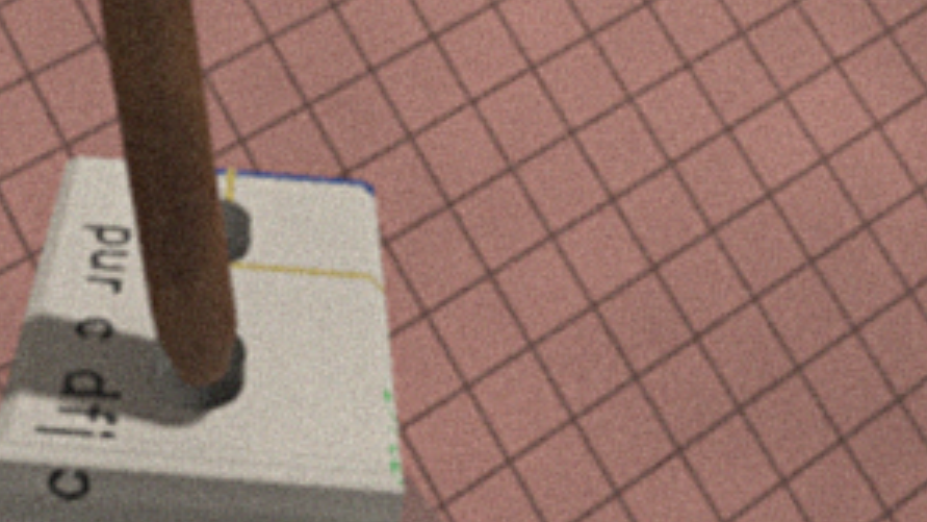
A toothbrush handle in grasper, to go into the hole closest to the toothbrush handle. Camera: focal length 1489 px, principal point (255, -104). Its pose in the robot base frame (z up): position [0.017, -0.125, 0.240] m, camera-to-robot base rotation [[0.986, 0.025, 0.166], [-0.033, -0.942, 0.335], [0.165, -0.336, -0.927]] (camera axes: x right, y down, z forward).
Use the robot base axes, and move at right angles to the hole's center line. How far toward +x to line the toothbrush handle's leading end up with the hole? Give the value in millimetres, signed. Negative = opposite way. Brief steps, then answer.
Move to the right ≈ -0.1 mm, along [0.99, -0.11, 0.13]
Move away from the viewer ≈ 3.1 mm, along [0.17, 0.64, -0.75]
x: -0.1 × 0.99 + 3.1 × 0.17 = 0.4 mm
=> 0.4
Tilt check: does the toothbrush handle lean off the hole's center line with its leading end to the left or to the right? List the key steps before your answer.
Leading end at (200, 360)
20 mm back along its center line: (161, 107)
If it were straight, that would be at (221, 106)
The difference has a component of 60.1 px to the left
At about 15.35 px/mm, that's 60.1 / 15.35 = 3.9 mm
Its tail end leans asin(3.9 / 20) = 11° that way, so its leading end points to the right
=> Right
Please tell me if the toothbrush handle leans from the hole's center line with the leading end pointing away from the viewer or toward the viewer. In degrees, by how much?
0°
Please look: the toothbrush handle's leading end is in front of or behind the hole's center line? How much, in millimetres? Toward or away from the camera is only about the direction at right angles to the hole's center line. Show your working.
Leading end at (200, 360), hole at (199, 363)
Gap along the axis ≈ 2.6 mm
Pushed straight in, it lands at (197, 391)
Its miss has a component of 28.0 px toward the viewer
Scale that way ≈ 9.16 px/mm
Offset = 28.0 / 9.16 = 3.1 mm
=> 3.1 mm in front
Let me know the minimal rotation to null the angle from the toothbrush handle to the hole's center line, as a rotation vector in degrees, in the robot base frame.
[2, 7, -8]
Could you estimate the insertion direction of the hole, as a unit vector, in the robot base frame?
[0.00, -0.76, -0.65]
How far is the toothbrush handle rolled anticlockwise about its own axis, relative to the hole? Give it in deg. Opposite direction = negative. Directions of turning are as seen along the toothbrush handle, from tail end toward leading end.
13
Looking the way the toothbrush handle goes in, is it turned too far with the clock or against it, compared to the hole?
Against it
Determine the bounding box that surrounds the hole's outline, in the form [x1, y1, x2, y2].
[150, 319, 246, 410]
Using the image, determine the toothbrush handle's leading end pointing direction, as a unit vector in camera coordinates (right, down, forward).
[0.11, 0.93, 0.34]
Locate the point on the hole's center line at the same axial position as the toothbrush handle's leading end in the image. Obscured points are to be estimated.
(201, 333)
